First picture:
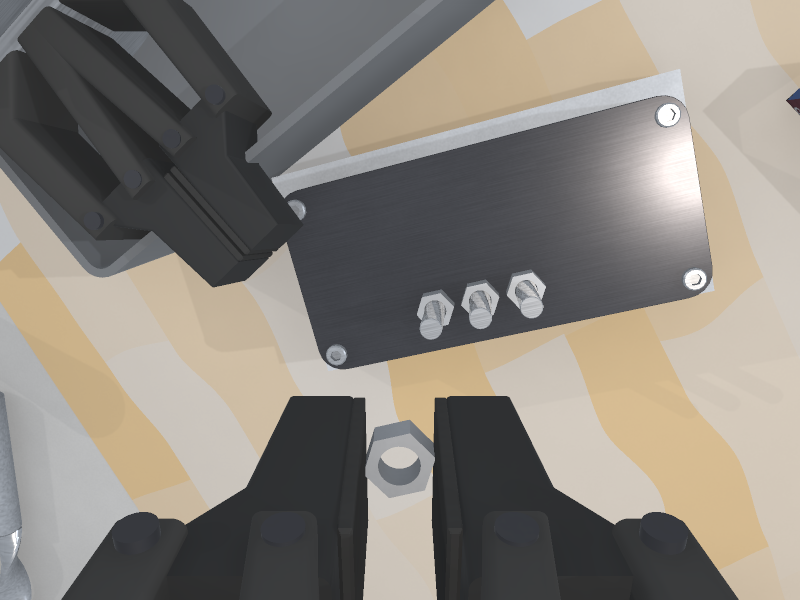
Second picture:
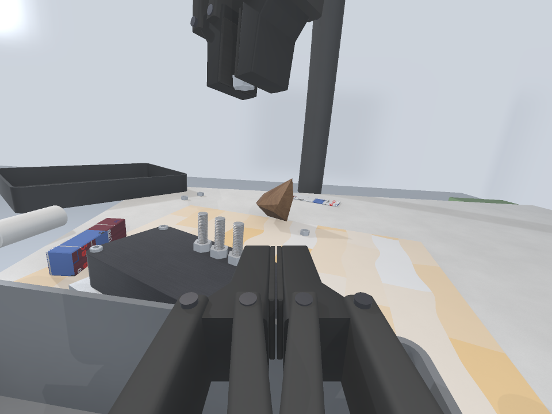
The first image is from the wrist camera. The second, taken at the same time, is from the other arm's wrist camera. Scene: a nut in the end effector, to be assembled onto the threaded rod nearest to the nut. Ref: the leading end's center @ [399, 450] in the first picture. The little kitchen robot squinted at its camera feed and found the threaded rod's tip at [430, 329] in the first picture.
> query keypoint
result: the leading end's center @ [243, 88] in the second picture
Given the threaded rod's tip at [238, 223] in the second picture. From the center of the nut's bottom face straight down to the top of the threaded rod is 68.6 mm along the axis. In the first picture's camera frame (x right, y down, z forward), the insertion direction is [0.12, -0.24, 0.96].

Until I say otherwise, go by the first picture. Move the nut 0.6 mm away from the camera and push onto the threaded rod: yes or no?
No. Tilt the nut's rear end 7° left, pivoting on its leading end. Then make that move, and guide it straight on.
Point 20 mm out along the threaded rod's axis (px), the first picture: [424, 354]
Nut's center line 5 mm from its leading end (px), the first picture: [399, 465]
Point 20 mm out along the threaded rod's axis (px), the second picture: [240, 187]
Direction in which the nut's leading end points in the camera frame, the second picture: [0.00, 0.98, 0.20]
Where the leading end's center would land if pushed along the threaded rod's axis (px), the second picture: [237, 223]
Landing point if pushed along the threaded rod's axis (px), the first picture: [430, 327]
